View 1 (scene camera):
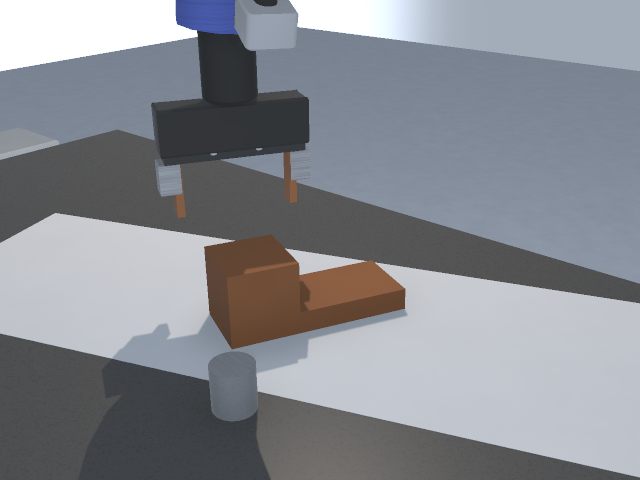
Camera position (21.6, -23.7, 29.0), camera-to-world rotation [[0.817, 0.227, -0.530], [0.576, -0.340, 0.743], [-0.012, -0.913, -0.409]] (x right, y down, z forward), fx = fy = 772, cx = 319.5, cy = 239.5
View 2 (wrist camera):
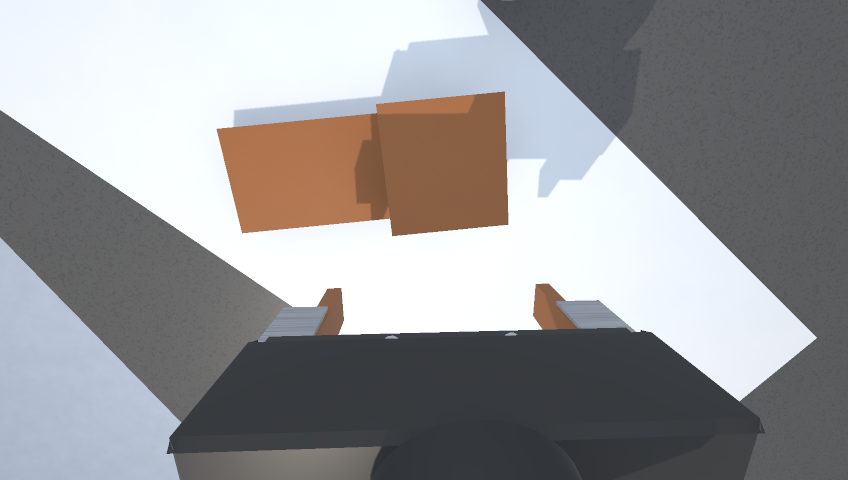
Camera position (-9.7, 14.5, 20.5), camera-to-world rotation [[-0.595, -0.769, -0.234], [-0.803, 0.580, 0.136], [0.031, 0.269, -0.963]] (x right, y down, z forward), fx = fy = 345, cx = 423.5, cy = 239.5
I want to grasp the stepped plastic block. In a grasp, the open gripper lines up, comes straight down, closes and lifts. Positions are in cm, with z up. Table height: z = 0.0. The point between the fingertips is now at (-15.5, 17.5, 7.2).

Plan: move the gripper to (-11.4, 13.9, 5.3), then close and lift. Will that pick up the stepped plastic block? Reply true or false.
true

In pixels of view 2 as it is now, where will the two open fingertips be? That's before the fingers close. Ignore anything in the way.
(354, 168) and (540, 165)

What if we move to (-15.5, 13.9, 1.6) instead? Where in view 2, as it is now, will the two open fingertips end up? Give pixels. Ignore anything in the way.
(412, 223) and (554, 220)

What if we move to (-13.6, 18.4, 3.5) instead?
(319, 254) and (476, 251)
